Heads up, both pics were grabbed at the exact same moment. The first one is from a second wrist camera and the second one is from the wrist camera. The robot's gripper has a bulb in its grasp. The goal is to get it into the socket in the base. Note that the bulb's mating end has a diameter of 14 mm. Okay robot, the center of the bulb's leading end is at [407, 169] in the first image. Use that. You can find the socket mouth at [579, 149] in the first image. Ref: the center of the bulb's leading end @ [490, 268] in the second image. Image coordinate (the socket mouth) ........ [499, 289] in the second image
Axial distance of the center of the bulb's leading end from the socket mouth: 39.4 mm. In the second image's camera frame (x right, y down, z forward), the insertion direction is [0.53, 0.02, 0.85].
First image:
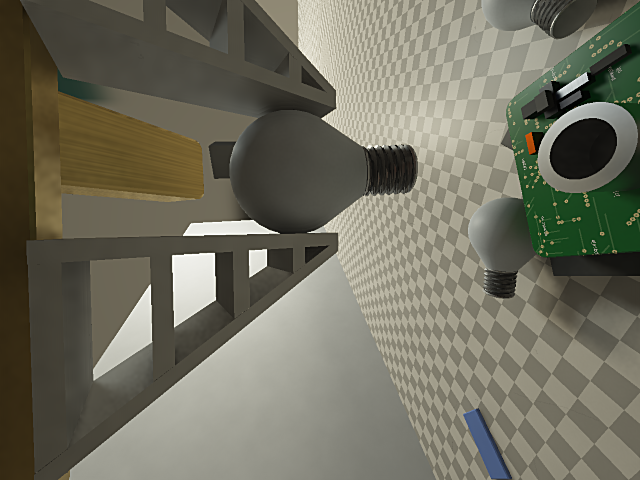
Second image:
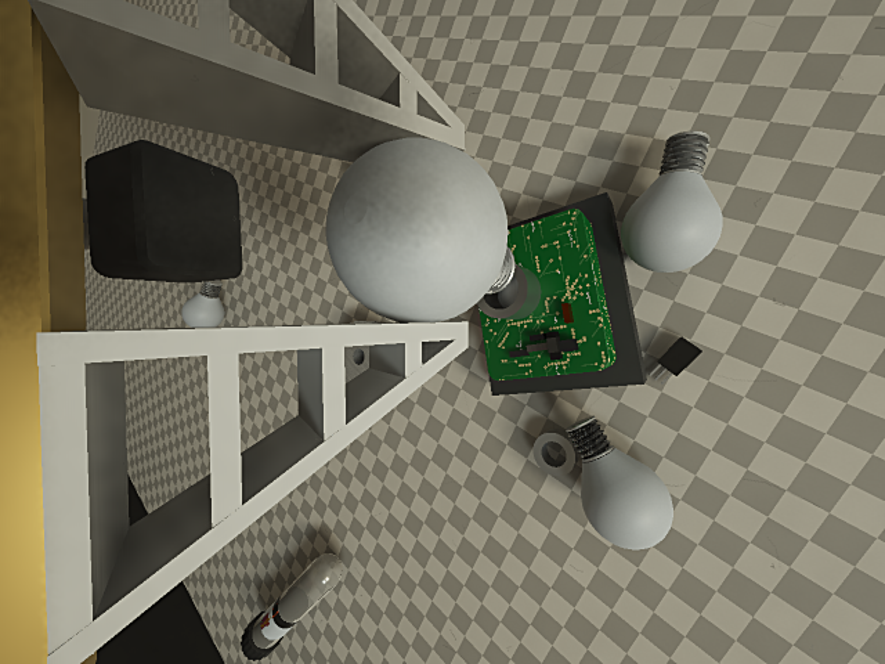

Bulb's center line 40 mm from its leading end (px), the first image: [263, 176]
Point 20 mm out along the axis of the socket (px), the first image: [512, 150]
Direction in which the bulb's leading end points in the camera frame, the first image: [0.99, -0.08, 0.14]
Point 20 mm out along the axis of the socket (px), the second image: [474, 283]
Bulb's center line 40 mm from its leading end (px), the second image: [391, 224]
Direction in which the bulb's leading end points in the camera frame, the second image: [0.50, 0.04, 0.87]
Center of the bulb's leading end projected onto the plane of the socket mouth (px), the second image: [539, 285]
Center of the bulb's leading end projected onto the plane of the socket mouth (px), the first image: [524, 166]
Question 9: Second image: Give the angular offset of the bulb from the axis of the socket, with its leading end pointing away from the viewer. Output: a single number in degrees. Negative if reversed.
2
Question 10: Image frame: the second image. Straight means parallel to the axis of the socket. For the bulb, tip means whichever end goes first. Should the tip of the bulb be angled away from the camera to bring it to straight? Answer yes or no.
no
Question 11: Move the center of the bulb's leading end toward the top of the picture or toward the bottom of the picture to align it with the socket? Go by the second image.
Down
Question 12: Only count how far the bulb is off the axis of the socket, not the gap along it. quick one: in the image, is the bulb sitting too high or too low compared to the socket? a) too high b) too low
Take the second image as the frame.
a
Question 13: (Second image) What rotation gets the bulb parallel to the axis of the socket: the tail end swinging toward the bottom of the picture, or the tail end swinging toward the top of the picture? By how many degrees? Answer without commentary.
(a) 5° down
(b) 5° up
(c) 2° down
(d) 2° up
c
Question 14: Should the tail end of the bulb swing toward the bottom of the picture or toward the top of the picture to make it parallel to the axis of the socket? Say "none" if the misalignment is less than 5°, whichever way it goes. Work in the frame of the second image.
none
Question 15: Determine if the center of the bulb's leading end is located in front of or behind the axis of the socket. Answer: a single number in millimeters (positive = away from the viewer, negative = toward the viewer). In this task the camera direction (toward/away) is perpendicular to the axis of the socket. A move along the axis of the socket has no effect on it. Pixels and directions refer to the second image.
-14.2
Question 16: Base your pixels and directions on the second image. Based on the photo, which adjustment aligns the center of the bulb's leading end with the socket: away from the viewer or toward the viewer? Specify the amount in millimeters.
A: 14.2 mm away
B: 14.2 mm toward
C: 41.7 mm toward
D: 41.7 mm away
A
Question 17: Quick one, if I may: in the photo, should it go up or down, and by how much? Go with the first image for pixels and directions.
Up, 4.4 mm
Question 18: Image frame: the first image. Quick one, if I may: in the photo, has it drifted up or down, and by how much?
Down, 4.4 mm
